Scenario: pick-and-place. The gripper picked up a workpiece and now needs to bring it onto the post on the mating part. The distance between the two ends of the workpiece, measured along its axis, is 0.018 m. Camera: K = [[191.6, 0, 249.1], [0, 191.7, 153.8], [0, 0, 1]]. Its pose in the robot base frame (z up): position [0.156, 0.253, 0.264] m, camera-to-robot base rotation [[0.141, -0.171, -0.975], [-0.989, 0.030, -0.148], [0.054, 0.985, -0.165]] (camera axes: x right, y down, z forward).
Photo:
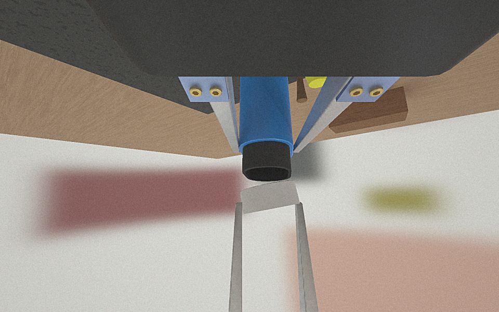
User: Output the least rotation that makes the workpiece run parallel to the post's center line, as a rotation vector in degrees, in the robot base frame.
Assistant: [-11, 2, 2]

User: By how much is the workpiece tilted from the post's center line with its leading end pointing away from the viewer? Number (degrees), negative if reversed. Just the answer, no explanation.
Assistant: -4

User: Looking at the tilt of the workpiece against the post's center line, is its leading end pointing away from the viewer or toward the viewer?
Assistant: Toward

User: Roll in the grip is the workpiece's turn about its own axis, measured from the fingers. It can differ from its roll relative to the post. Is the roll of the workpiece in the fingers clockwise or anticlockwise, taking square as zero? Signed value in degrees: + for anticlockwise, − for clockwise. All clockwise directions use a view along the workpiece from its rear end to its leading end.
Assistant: 0

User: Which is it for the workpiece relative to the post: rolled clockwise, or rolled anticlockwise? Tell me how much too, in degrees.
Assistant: Clockwise, 14 degrees

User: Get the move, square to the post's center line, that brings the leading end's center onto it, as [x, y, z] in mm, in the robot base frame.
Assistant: [10.4, 0.5, -1.8]

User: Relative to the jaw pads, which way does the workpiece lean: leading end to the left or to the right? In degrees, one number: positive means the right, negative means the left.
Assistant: -10

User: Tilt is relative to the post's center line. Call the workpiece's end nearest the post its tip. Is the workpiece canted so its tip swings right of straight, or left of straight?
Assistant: Left

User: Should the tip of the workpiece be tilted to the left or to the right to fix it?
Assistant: The tip should be tilted to the right.

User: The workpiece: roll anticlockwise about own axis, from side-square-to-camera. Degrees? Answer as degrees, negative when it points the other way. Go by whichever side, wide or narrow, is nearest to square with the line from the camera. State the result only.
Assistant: -10

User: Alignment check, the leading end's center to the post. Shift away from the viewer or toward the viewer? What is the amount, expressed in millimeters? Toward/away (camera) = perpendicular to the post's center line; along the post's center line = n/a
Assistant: Hard to tell from this view: somewhere between 22.0 mm toward and 7.0 mm toward. A closer look or another angle would help.

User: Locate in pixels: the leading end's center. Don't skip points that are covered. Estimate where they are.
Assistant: [265, 187]

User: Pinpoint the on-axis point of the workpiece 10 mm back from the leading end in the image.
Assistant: [268, 199]

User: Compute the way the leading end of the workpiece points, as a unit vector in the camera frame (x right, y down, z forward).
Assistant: [-0.18, -0.94, 0.28]

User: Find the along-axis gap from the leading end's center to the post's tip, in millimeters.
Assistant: 9.0 mm

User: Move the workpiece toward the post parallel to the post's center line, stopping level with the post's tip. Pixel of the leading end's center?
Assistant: [265, 177]

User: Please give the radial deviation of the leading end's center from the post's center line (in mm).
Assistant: 10.6 mm

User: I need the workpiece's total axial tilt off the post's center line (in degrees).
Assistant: 11 degrees
